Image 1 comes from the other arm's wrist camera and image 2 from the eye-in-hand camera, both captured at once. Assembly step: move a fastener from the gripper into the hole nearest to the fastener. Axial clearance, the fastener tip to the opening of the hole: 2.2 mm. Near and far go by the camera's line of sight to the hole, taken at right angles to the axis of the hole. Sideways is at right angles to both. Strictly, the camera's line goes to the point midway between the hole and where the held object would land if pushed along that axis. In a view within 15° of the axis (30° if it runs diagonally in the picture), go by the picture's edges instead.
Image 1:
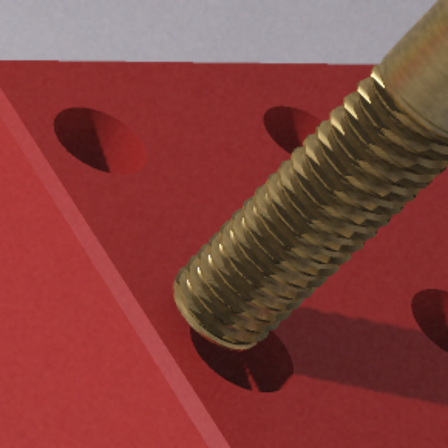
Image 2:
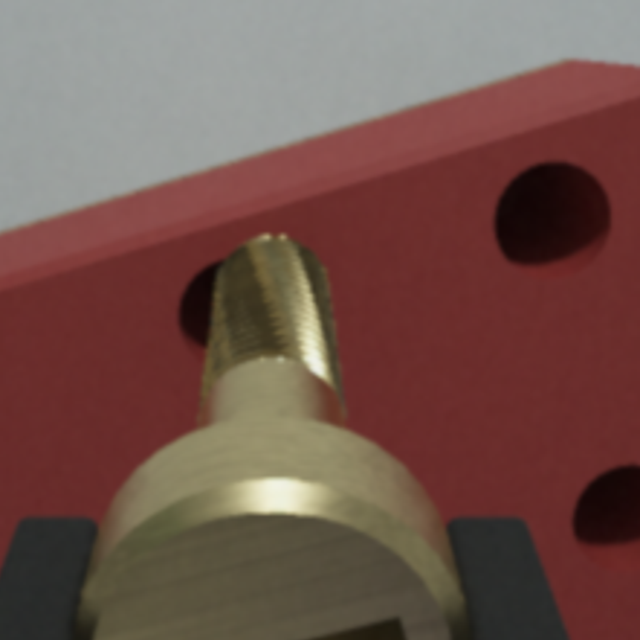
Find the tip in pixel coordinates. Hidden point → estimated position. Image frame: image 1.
[214, 311]
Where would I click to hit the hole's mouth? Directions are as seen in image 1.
[241, 348]
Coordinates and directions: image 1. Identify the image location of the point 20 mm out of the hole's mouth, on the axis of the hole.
[315, 254]
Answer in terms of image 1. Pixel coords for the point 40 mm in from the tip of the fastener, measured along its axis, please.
[407, 120]
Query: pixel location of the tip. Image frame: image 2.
[272, 287]
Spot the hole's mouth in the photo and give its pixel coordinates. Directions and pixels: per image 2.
[237, 316]
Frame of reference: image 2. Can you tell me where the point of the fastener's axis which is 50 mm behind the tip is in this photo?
[272, 449]
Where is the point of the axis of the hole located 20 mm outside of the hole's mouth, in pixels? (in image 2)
[240, 351]
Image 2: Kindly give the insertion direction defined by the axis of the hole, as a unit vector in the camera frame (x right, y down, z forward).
[-0.04, -0.20, 0.98]
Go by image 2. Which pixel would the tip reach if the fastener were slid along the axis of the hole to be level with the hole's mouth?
[271, 284]
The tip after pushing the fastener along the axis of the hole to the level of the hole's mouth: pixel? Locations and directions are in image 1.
[207, 320]
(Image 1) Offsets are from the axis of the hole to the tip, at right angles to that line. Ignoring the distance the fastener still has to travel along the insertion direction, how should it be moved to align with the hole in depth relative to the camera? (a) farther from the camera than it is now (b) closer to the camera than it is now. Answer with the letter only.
b
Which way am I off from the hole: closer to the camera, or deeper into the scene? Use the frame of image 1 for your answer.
Deeper into the scene.
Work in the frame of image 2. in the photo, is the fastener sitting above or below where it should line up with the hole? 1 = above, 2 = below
1
